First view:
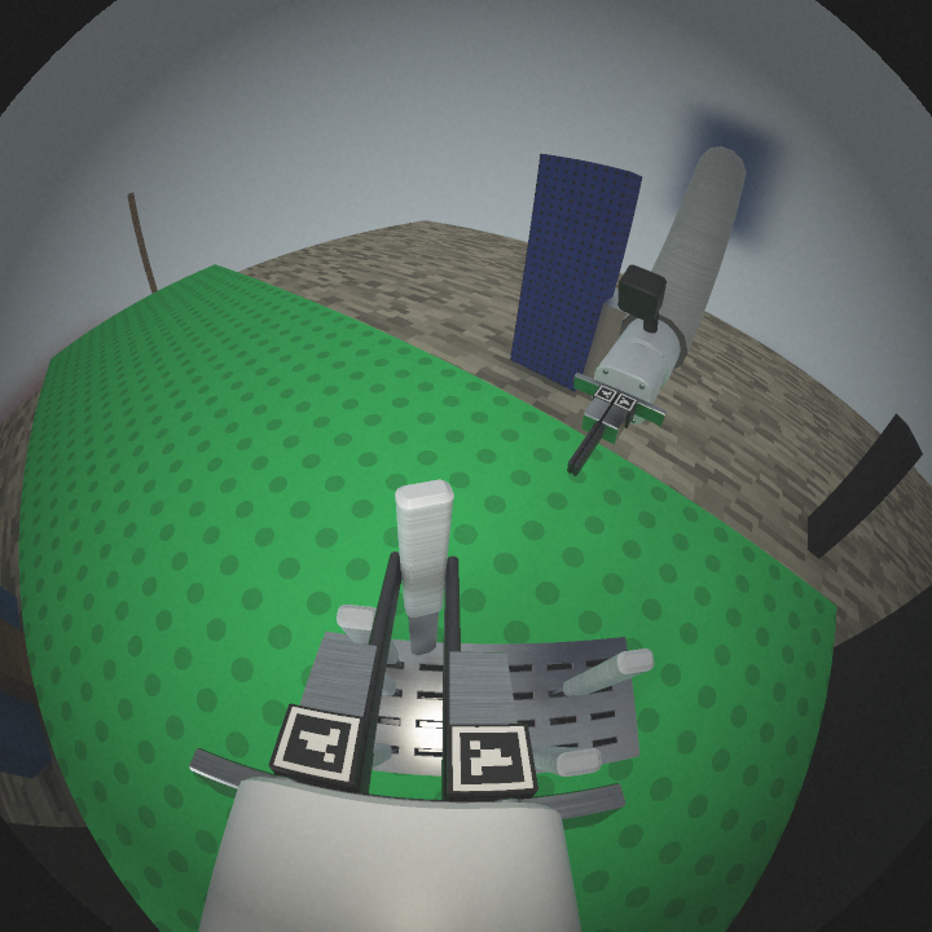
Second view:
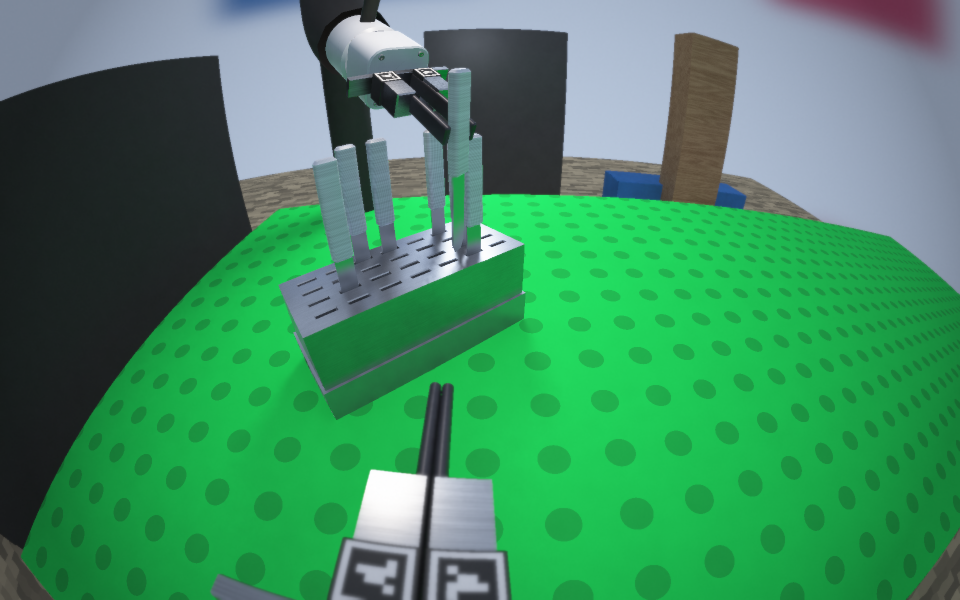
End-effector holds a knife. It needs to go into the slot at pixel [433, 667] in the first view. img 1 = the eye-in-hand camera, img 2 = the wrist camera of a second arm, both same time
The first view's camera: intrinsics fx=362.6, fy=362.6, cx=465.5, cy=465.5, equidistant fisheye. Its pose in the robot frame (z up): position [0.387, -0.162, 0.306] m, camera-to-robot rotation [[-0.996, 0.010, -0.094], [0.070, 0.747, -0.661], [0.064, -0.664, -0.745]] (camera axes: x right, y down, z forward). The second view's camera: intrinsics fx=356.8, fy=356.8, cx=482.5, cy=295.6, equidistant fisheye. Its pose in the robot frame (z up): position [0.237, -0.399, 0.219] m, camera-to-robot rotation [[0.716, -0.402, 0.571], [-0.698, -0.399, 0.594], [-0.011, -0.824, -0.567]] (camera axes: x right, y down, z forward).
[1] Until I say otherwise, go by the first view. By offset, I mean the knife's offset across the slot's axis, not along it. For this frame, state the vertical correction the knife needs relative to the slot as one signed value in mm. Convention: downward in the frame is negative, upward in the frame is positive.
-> -6.2 mm
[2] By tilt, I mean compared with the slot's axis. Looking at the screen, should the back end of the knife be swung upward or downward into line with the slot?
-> downward
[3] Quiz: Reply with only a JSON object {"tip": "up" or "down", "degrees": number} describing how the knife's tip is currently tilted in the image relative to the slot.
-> {"tip": "down", "degrees": 6.8}
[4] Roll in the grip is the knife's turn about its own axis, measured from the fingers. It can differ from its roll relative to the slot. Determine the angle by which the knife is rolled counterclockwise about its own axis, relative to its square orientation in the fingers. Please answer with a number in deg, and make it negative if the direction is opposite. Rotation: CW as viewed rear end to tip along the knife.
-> +20.3
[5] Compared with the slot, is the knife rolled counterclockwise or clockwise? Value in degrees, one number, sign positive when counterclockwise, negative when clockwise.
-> +20.3
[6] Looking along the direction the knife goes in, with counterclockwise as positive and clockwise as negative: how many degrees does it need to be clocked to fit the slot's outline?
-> -20.3°
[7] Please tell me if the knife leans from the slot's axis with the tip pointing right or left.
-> left
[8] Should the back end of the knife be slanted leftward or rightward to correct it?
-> It should be slanted leftward.
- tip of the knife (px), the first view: (423, 653)
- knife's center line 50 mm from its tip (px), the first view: (423, 619)
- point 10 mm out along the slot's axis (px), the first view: (432, 664)
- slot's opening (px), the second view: (448, 262)
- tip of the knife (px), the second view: (457, 249)
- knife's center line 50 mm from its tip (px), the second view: (458, 190)
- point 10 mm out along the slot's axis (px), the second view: (447, 251)
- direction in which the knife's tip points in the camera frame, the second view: [-0.04, 0.76, 0.65]
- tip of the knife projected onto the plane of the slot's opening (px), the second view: (458, 263)
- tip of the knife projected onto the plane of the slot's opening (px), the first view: (424, 657)
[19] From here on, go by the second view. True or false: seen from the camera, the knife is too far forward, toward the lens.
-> True
